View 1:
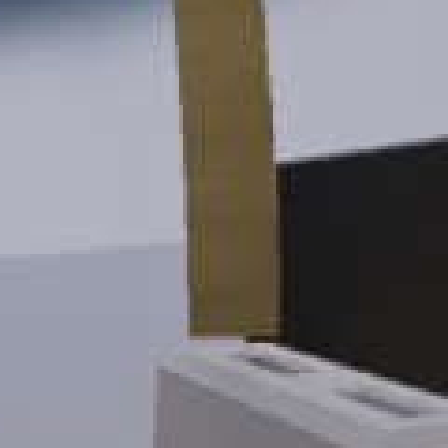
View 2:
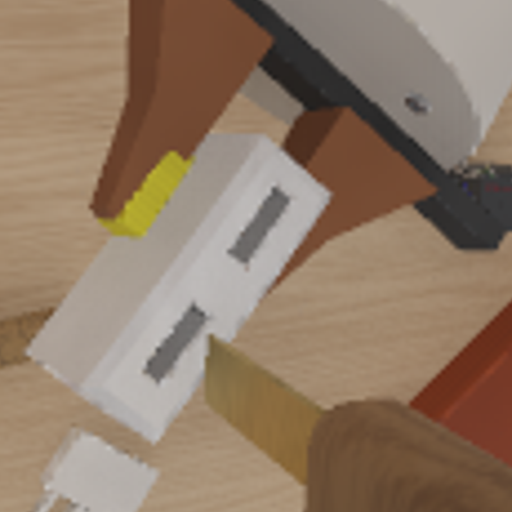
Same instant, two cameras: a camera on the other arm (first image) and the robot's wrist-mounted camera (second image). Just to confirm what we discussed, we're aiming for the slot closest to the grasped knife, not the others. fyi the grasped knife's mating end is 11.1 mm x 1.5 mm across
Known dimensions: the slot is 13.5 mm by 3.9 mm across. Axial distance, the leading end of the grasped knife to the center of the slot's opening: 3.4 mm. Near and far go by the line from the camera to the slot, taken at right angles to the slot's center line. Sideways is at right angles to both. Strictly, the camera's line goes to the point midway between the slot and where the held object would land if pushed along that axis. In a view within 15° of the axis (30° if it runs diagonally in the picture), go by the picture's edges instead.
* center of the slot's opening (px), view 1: (272, 362)
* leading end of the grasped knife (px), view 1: (233, 337)
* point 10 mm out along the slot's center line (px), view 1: (275, 276)
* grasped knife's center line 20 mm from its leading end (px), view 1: (228, 161)
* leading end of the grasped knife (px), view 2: (207, 367)
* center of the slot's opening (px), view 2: (177, 344)
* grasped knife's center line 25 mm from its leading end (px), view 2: (266, 412)
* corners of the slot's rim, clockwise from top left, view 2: (193, 303), (210, 317), (160, 384), (143, 371)
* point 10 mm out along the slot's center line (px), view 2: (202, 354)
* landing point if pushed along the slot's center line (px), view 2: (199, 363)
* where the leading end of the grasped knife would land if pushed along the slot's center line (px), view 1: (232, 366)

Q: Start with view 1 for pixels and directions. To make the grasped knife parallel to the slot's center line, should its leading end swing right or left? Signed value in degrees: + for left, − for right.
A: 3

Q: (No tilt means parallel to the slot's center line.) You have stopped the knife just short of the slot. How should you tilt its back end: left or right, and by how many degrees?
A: Right, 3°

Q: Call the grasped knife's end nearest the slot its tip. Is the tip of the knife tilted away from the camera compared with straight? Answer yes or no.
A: no

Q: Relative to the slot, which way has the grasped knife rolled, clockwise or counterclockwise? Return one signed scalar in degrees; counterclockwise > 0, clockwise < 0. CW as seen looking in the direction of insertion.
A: 40

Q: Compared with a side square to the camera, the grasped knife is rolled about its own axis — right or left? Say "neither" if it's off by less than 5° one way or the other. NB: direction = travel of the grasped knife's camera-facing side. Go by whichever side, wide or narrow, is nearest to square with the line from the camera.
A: left

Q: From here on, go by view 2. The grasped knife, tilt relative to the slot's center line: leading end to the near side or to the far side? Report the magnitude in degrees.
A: 1° to the far side
